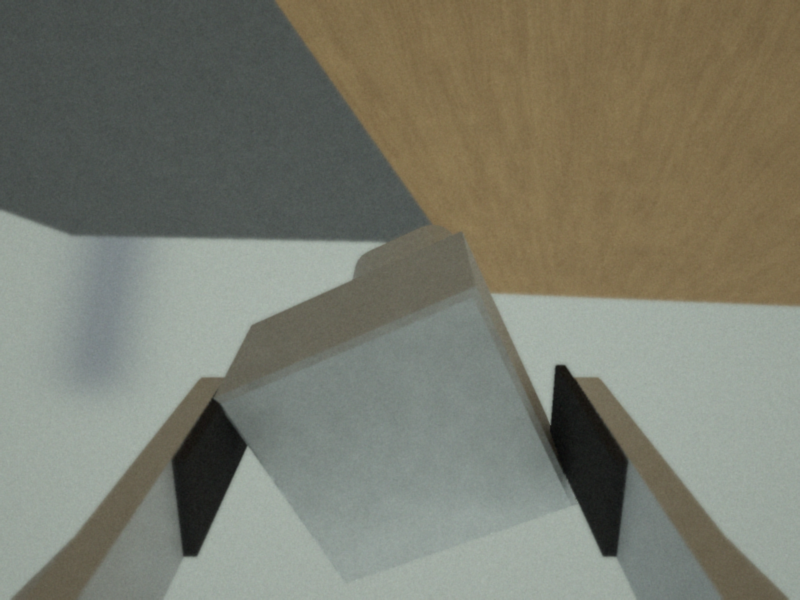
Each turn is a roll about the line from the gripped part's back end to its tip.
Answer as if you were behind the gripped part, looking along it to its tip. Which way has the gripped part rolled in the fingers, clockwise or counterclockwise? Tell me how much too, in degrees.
Counterclockwise, 25.7°

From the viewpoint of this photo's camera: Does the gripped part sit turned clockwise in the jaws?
No

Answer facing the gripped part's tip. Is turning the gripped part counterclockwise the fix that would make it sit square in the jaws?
Yes

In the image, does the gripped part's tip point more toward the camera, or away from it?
Away

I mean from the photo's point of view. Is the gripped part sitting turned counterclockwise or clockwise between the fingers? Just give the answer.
Counterclockwise
